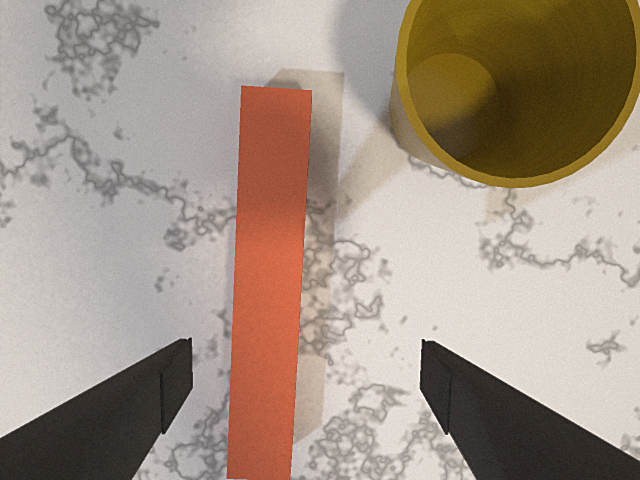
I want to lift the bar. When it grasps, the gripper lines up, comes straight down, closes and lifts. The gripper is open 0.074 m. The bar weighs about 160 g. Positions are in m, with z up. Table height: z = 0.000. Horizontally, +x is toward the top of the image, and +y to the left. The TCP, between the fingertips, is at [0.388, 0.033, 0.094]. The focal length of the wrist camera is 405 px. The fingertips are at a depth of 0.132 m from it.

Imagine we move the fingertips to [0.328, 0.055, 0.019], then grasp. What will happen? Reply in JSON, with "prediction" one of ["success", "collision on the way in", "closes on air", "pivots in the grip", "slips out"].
{"prediction": "success"}
